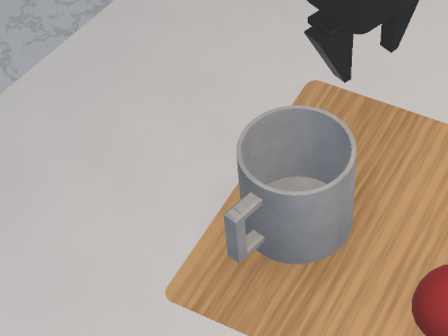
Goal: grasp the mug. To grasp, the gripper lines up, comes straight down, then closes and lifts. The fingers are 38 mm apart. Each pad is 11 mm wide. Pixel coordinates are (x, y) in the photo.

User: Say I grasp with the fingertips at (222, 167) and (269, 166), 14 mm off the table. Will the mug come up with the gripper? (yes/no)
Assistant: no
